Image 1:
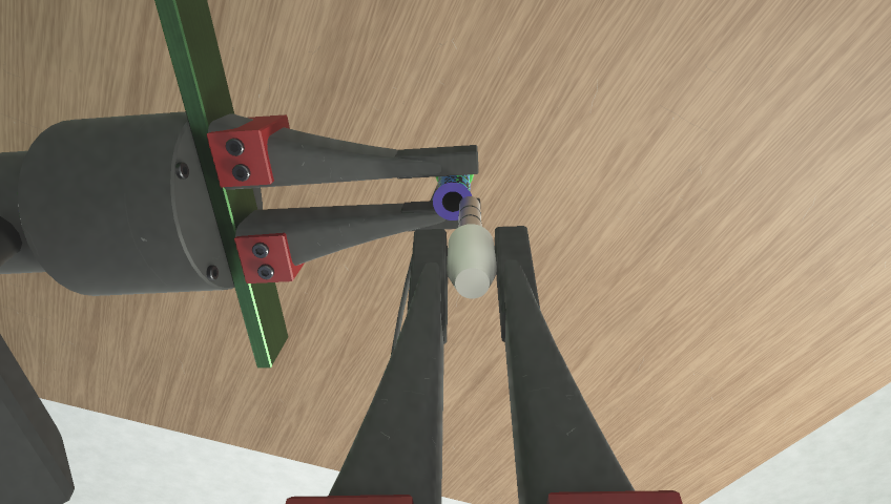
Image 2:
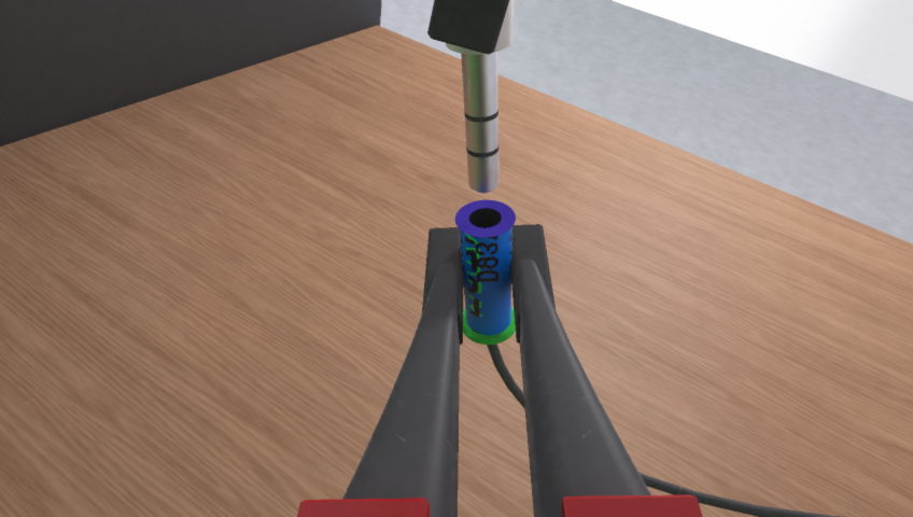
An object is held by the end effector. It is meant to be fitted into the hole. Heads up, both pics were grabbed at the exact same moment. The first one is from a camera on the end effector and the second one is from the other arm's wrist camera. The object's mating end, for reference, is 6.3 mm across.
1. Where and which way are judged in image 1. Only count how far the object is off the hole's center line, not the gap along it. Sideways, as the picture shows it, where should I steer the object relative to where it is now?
Further left
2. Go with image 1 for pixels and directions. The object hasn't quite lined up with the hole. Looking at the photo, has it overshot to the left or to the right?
It has overshot to the right.
